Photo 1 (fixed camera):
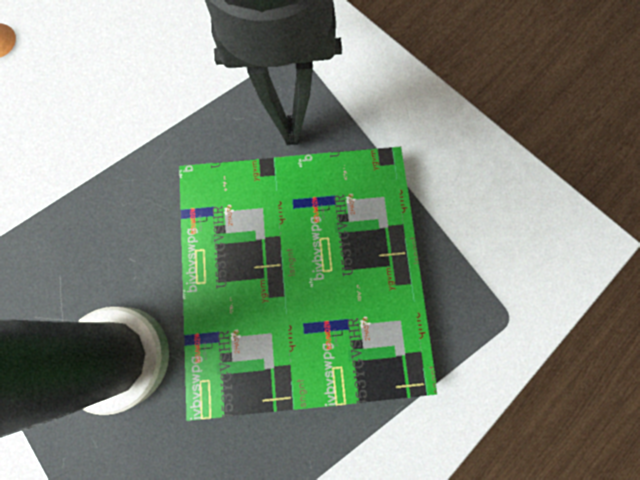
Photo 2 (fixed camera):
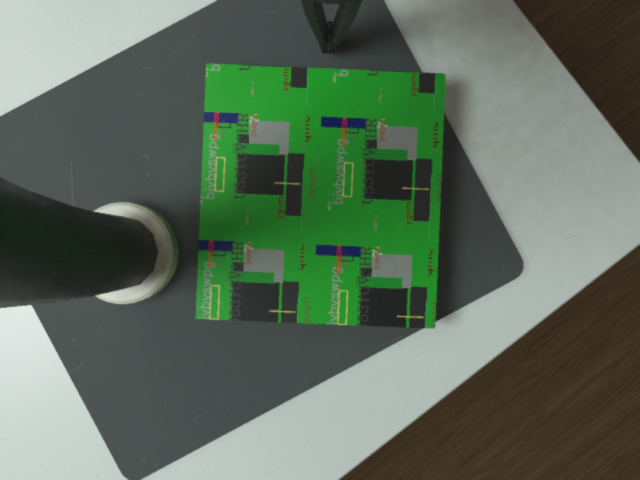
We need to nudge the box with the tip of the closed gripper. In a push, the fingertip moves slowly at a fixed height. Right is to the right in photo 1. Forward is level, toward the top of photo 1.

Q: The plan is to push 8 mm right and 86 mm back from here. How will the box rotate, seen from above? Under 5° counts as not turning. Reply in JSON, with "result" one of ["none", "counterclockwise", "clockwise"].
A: {"result": "none"}
